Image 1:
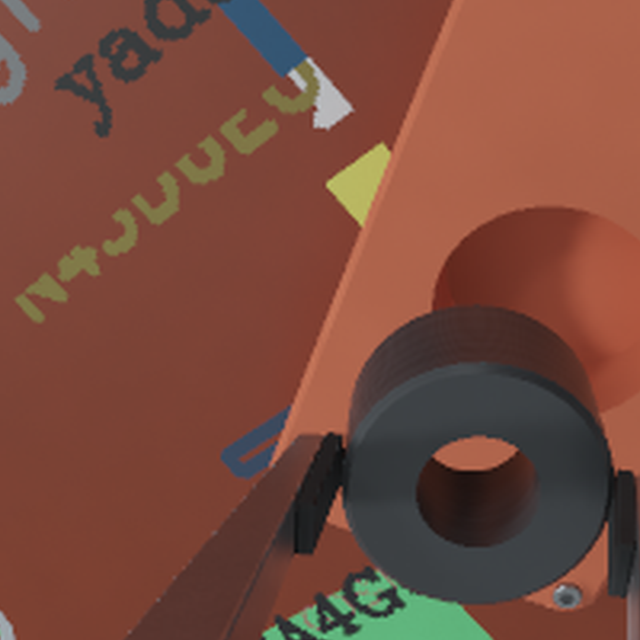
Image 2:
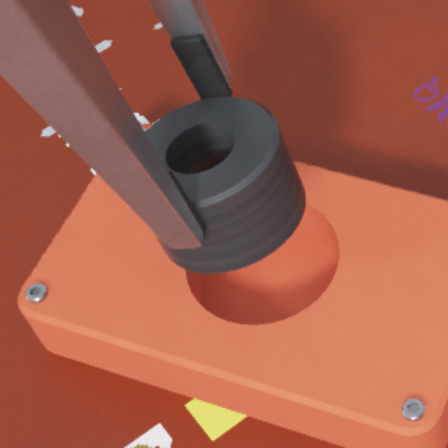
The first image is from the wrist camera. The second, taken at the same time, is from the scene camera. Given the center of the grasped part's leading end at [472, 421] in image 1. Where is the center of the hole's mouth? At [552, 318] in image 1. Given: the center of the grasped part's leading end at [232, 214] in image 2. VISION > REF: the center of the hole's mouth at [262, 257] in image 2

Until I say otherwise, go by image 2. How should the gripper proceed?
Swing the grasped part's rear end 5.4° right and 10.2° closer to the camera, pivoting on its leading end. Shift the grasped part 3.2 mm right and 8.1 mm farther from the camera. Then guide it straight in.

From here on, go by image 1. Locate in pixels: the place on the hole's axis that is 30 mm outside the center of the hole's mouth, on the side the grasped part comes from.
[540, 430]

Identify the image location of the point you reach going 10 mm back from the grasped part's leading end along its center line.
[475, 456]

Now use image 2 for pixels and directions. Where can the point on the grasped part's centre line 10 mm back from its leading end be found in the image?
[216, 181]

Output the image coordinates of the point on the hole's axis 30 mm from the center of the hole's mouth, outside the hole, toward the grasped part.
[237, 180]

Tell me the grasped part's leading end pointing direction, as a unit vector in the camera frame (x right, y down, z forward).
[0.21, 0.68, 0.70]

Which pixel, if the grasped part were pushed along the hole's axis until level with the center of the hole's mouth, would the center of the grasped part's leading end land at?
[258, 289]

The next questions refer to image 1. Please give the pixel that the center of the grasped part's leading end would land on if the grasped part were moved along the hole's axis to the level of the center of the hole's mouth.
[494, 311]
